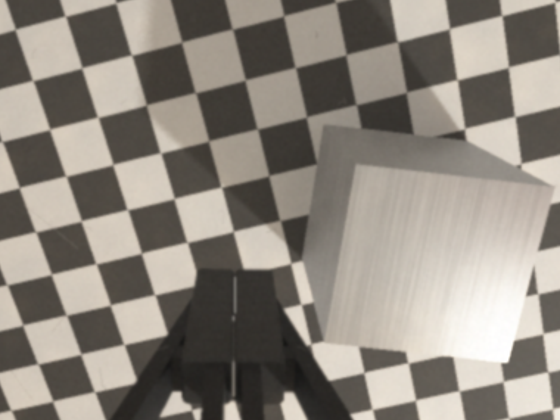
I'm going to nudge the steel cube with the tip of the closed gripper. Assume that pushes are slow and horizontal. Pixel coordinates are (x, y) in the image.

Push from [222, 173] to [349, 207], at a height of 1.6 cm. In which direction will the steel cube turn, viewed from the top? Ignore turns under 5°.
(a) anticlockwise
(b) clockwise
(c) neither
c

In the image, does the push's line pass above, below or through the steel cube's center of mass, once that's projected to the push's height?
Through it
